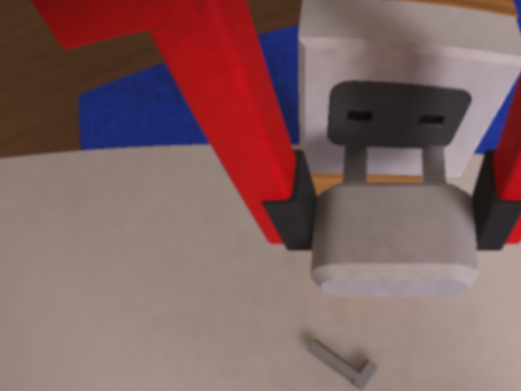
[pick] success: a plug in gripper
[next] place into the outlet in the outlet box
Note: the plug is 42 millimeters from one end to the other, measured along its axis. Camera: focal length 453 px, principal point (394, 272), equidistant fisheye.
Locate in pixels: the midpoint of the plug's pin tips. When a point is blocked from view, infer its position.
(394, 148)

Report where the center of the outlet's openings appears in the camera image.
(396, 118)

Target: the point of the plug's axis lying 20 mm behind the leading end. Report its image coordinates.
(394, 209)

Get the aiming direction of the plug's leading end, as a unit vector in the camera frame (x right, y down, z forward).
[0.00, -0.94, 0.35]

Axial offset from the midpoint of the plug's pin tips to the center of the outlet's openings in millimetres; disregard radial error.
10.8 mm

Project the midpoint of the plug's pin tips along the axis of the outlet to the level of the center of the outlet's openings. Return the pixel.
(392, 119)

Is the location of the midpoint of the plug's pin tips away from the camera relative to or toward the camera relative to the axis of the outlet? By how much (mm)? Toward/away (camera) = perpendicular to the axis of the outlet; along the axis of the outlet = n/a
away, 0.1 mm

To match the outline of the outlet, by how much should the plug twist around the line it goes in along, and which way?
Clockwise, 9°.

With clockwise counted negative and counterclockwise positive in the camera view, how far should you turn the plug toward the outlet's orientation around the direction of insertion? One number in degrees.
-9°

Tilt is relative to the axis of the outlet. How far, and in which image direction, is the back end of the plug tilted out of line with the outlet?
3° to the left

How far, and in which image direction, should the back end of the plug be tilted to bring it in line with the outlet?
3° to the right

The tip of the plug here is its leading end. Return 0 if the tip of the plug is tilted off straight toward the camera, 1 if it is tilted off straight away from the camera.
1

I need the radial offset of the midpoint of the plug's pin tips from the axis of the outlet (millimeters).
1.2 mm
